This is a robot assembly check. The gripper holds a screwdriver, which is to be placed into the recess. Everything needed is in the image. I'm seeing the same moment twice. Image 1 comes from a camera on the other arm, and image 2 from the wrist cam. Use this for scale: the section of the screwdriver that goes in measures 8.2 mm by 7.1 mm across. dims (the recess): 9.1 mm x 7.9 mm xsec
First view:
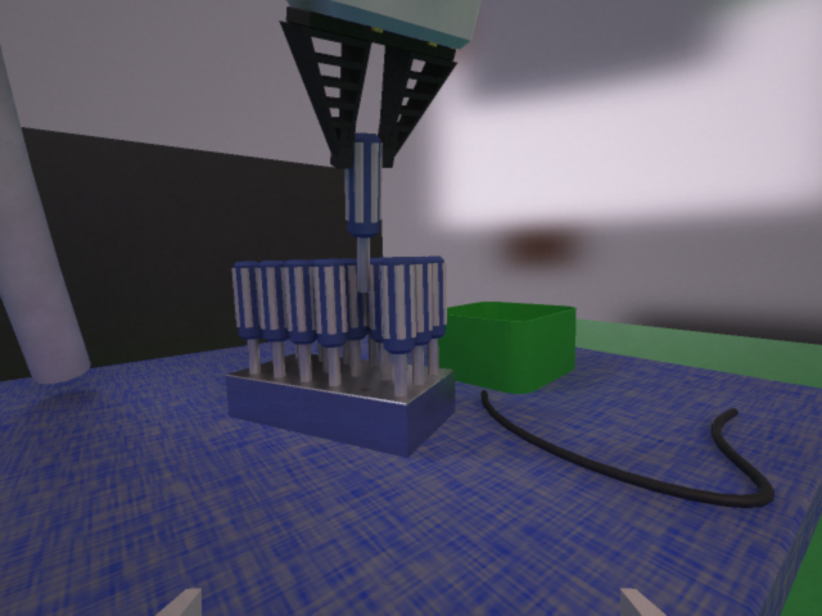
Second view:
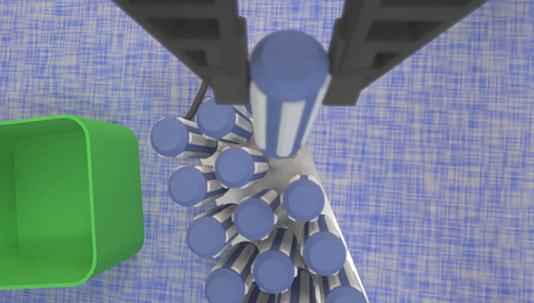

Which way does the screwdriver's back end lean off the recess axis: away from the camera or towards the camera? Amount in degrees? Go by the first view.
16 degrees towards
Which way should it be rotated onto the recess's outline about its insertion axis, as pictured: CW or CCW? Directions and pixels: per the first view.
CCW
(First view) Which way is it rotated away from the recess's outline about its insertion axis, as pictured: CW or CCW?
CW
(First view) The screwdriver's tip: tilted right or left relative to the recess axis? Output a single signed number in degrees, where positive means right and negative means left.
-2
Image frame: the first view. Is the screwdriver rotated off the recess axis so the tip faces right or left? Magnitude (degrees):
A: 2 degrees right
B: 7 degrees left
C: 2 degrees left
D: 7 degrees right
C
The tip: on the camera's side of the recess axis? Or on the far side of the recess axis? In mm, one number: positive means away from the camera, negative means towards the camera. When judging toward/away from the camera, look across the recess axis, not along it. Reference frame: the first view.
8.1
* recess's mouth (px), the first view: x=366, y=389
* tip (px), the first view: x=363, y=291
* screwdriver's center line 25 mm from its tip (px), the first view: x=363, y=255
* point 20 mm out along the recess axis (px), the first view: x=365, y=360
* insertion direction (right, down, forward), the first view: [0.03, 0.99, 0.12]
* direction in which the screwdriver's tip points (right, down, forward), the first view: [-0.05, 0.92, 0.39]
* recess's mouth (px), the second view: x=291, y=153
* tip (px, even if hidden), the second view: x=276, y=161
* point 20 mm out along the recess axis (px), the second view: x=290, y=152
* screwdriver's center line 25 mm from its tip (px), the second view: x=277, y=147
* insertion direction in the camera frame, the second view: [0.12, 0.04, 0.99]
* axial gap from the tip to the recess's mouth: 64.9 mm
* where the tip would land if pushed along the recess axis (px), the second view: x=284, y=162
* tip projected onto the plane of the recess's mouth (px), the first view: x=367, y=385
